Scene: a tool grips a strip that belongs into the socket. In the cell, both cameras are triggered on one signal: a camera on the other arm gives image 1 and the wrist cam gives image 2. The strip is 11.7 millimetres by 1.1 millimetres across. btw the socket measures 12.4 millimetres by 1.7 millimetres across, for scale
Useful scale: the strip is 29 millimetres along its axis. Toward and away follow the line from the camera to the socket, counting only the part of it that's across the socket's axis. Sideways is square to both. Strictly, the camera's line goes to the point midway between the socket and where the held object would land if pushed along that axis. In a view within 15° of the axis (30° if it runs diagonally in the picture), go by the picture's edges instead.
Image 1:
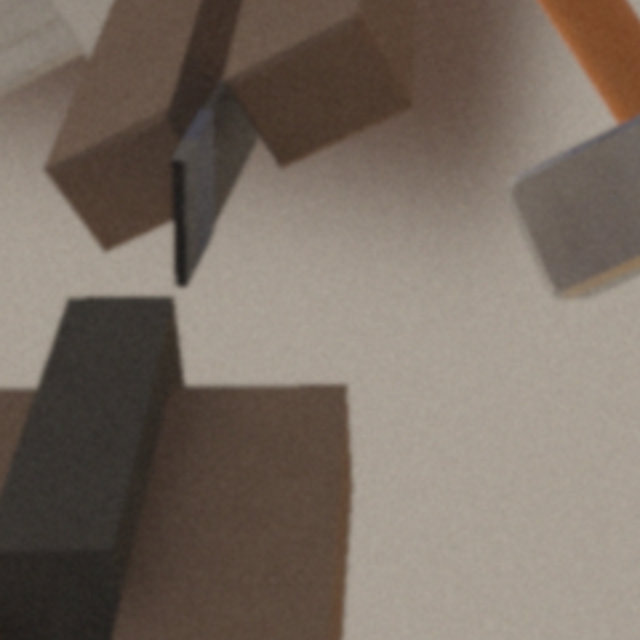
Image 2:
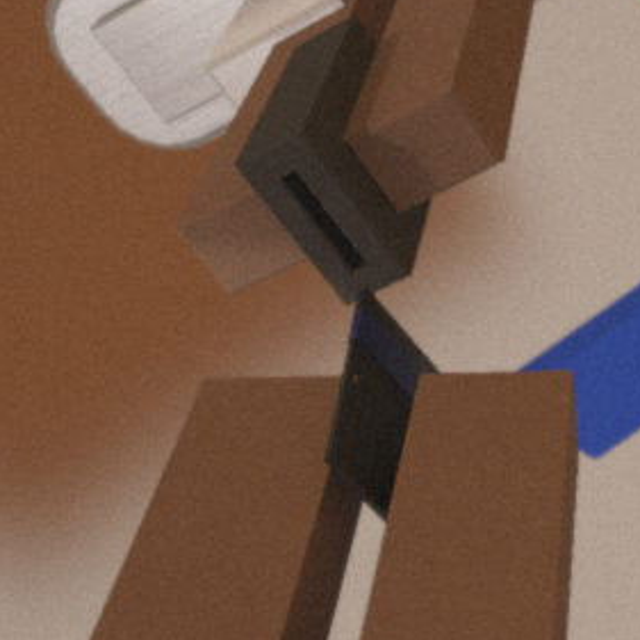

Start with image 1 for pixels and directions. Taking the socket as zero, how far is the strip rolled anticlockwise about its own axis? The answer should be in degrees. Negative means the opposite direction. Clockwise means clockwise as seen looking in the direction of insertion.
4

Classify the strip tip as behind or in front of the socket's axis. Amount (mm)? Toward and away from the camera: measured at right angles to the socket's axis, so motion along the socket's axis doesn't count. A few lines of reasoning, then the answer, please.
Image 1: tip at [179, 225], socket at [136, 391]
Image 2: tip at [400, 333], socket at [324, 223]
Let g be the gap along the axis, d the offset away from image 1's camera, and s the offset to the right in image 1
s ≈ 0.0 mm
In image 1 it looks 14.0 mm out along the axis: 0.61 g - 0.79 d = 14.0
In image 2 it looks 10.5 mm across the axis (right is positive): -0.95 d + 0.32 s = 10.5
Solving: g = 8.6 mm, d = -11.1 mm
Answer: 11.1 mm in front

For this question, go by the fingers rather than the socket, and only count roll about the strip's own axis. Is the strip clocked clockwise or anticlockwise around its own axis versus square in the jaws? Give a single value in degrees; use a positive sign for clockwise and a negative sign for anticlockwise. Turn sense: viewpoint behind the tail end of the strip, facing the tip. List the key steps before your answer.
Across its tip, its midline runs from [172, 224] to [186, 226]
Square in the fingers, that would run from [173, 227] to [184, 223]
So it's rolled about 31° anticlockwise
Answer: -31

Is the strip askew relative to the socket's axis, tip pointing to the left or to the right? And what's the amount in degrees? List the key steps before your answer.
Tip at [179, 225]
20 mm back along its center line: [233, 124]
If it were straight, that would be at [207, 115]
The difference has a component of 27.3 px to the right
At about 11.03 px/mm, that's 27.3 / 11.03 = 2.5 mm
Its tail end leans asin(2.5 / 20) = 7° that way, so its tip points to the left
Answer: 7 degrees left

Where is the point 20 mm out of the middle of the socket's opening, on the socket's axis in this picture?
[169, 262]

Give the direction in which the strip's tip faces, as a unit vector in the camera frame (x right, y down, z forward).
[-0.12, 0.52, -0.84]

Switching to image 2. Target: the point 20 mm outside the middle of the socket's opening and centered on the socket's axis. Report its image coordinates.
[282, 335]

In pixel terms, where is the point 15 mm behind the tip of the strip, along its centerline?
[387, 413]

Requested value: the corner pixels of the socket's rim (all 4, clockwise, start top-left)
[280, 178], [294, 171], [367, 266], [353, 272]

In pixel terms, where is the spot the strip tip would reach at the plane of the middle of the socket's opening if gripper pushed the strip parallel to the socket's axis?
[412, 287]

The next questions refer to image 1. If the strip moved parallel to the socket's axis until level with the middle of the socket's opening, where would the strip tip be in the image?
[165, 280]

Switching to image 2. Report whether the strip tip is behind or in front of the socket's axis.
Behind

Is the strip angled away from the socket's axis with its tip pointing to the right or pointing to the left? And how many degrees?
2 degrees left

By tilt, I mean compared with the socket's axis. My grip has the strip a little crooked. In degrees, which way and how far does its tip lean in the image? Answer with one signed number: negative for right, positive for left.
2°
